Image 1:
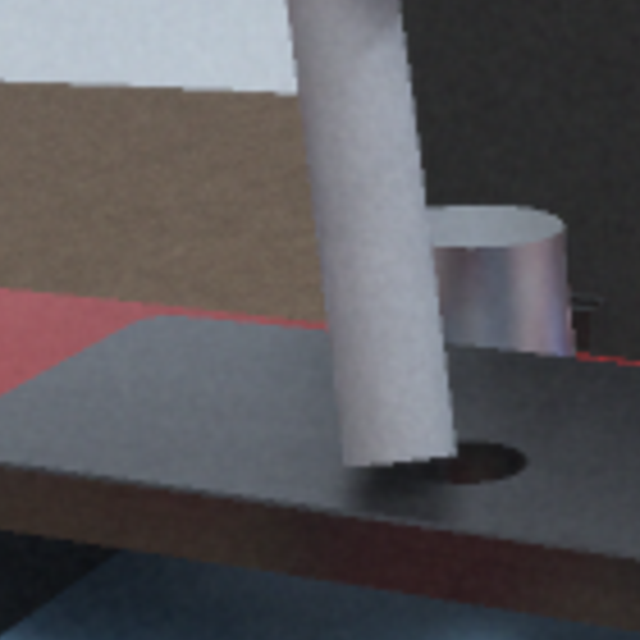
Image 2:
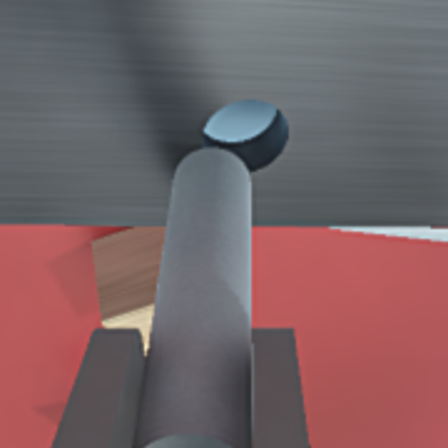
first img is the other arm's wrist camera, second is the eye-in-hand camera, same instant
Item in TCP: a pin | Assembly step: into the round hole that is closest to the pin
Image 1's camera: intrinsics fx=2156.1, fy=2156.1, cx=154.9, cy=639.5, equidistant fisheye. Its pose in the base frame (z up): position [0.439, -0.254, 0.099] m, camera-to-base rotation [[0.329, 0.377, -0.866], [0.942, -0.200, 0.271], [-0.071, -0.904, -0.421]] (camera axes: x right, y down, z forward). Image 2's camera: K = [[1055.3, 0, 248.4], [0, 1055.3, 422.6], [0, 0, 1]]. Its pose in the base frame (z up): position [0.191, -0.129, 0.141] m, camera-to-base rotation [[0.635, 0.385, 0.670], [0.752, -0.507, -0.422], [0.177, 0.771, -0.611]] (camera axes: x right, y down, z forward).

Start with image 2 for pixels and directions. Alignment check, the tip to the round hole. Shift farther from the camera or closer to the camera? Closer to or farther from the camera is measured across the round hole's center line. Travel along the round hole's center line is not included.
closer

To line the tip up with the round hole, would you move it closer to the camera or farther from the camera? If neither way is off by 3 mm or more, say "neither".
closer

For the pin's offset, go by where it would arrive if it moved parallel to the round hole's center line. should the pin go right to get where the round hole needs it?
yes

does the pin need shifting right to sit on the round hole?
yes

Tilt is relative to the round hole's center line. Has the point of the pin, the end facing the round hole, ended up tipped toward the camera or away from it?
Away from it

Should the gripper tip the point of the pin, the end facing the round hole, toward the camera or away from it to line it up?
Toward the camera

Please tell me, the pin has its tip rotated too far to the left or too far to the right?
Too far to the right.

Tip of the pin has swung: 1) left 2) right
2
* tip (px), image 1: (400, 460)
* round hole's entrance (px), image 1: (466, 461)
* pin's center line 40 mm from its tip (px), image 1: (347, 32)
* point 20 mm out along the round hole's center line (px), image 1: (462, 256)
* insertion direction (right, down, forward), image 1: [0.07, 0.90, 0.42]
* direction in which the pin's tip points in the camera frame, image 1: [0.12, 0.99, 0.09]
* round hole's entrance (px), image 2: (245, 137)
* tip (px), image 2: (212, 185)
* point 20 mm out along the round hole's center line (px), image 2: (275, 239)
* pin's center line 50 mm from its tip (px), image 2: (197, 388)
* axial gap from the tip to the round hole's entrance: 1.9 mm
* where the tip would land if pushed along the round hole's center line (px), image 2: (210, 176)
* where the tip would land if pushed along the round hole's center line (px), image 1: (401, 479)
